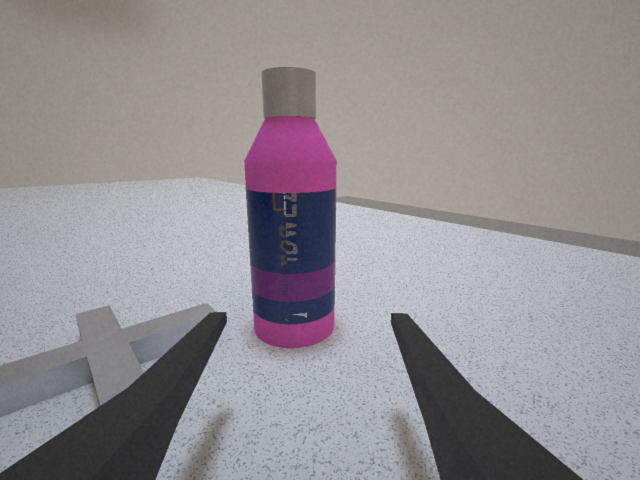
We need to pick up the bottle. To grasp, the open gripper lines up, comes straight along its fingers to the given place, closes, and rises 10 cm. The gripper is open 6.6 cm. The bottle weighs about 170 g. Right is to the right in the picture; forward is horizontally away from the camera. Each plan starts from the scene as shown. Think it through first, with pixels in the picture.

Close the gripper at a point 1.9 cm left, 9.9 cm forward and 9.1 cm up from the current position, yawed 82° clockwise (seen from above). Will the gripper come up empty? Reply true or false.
Open fingertips: (280, 111) and (282, 97)
Their height above the table: 13.3 cm
Way in: a finger hits the bottle at (263, 92).
Answer: true

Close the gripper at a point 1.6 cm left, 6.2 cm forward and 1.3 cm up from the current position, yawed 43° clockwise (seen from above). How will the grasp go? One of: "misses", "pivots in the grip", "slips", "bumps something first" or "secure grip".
Open fingertips: (250, 233) and (326, 255)
Their height above the table: 5.5 cm
Way in: clear.
The fingers overlap it by 1.9 cm from their tips.
Width at the pads: 4.8 cm
Once gripped, the pads press on it about 15° from head-on.
Weight: about 170 g
Center of mass: (292, 230)
The pads can hold that.
Answer: secure grip

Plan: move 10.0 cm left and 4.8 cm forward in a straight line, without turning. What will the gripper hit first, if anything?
Path of the gripper's tip: (308, 317) to (128, 272)
Height above the table: 4.3 cm to 4.3 cm
Nothing is in the way.
Answer: Nothing

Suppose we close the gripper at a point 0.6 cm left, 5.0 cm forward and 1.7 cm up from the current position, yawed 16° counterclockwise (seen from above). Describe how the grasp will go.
Open fingertips: (235, 247) and (357, 238)
Their height above the table: 6.0 cm
Way in: clear.
The fingers overlap it by 0.7 cm from their tips.
They meet a corner or a slope.
That's too steep for friction to hold.
Answer: It slips out as the fingers close.

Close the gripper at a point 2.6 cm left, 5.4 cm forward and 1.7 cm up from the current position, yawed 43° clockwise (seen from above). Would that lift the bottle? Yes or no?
Open fingertips: (231, 229) and (305, 253)
Their height above the table: 6.0 cm
Way in: clear.
The fingers overlap it by 0.6 cm from their tips.
They meet a corner or a slope.
That's too steep for friction to hold.
Answer: No

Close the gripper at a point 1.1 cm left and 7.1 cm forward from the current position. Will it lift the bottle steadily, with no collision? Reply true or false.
Open fingertips: (240, 258) and (348, 259)
Their height above the table: 4.3 cm
Way in: clear.
The fingers overlap it by 2.9 cm from their tips.
Width at the pads: 4.9 cm
Once gripped, the pads press on it head-on.
Weight: about 170 g
Center of mass: (292, 230)
The pads can hold that.
Answer: true
